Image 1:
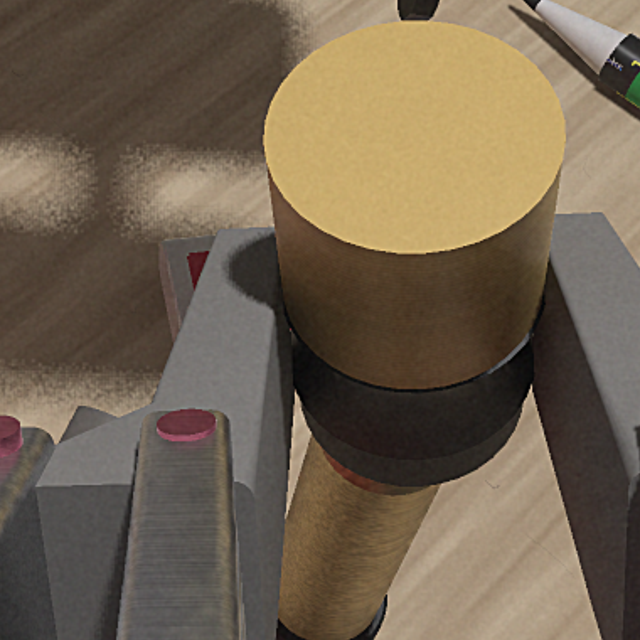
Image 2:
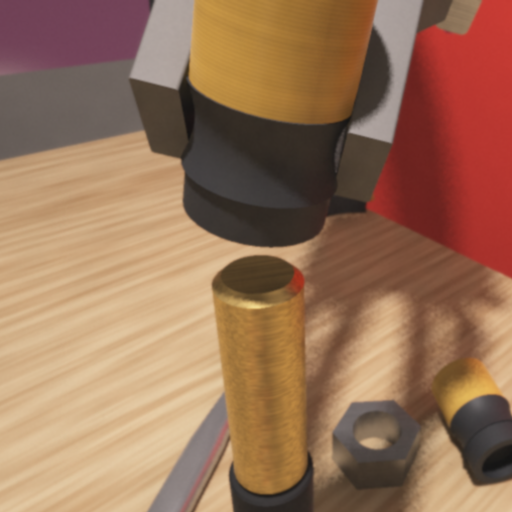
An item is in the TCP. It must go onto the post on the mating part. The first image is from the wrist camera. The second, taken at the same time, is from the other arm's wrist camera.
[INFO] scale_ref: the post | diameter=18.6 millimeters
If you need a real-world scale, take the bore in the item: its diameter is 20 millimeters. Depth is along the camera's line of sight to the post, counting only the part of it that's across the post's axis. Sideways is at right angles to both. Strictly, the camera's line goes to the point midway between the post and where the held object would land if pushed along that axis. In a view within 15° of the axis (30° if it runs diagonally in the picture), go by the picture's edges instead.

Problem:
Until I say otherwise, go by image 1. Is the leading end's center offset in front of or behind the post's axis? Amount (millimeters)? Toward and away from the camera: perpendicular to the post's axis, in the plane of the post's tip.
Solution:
in front, 1.9 mm
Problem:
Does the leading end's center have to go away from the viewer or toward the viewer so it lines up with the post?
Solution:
away
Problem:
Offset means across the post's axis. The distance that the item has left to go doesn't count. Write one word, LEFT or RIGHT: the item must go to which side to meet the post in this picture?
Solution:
LEFT
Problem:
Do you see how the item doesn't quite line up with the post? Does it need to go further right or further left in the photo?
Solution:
It needs to go further left.
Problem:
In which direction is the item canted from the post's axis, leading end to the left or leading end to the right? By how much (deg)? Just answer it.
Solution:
right, 10°
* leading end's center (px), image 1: (410, 386)
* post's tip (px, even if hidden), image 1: (390, 423)
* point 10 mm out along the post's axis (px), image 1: (404, 385)
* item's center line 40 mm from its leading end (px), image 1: (412, 181)
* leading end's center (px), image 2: (256, 209)
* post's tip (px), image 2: (258, 273)
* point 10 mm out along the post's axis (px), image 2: (255, 230)
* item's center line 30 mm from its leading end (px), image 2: (279, 52)
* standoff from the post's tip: 13.3 mm
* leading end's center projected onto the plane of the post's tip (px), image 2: (260, 268)
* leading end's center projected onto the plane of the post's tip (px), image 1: (390, 437)
